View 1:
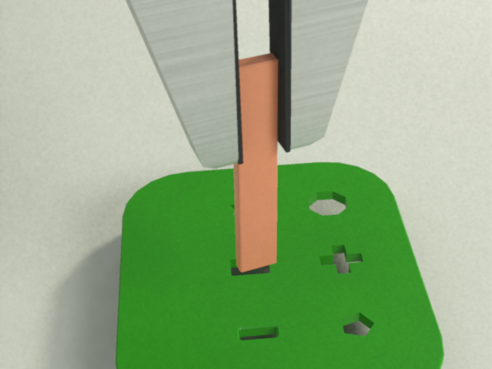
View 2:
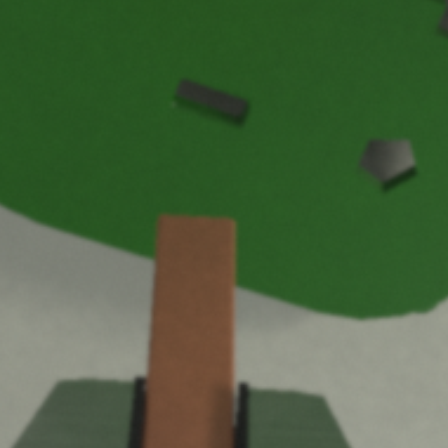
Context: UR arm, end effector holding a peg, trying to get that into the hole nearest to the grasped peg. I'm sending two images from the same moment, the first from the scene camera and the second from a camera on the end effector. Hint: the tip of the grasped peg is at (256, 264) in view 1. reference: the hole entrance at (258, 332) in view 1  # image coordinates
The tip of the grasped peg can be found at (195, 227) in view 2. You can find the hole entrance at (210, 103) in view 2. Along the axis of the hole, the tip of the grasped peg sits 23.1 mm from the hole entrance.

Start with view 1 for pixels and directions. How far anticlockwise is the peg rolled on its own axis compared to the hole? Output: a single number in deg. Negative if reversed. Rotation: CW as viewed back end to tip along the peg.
+16
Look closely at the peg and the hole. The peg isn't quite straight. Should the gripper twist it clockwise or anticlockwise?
clockwise
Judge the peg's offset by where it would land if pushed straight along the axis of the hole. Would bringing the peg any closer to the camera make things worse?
Yes
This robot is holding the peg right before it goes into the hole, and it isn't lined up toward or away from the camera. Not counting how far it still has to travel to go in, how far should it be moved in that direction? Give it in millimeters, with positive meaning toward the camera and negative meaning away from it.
-3.1 mm
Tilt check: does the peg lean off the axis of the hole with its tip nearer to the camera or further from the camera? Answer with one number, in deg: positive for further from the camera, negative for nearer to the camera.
+1
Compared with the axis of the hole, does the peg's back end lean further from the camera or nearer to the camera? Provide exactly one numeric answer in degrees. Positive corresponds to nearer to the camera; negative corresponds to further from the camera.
+1
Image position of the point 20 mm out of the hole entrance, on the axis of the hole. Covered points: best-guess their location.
(255, 265)
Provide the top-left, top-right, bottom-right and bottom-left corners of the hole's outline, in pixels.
(238, 328), (276, 325), (277, 336), (239, 339)
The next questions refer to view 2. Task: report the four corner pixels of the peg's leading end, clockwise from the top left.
(157, 213), (234, 217), (233, 241), (156, 237)
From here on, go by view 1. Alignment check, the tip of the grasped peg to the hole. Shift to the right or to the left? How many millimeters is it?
Left, 0.2 mm
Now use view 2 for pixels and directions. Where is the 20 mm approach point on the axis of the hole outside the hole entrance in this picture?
(206, 188)
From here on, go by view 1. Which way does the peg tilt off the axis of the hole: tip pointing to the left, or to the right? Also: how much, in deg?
Left, 1°
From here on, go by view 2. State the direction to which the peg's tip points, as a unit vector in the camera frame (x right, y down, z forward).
[-0.04, -0.62, 0.78]
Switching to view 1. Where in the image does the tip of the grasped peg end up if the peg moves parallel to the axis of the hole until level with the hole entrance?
(259, 342)
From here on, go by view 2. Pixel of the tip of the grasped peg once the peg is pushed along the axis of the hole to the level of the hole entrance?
(201, 126)
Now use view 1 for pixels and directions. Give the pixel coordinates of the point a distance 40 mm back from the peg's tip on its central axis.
(254, 98)
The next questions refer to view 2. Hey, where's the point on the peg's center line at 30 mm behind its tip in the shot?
(189, 404)
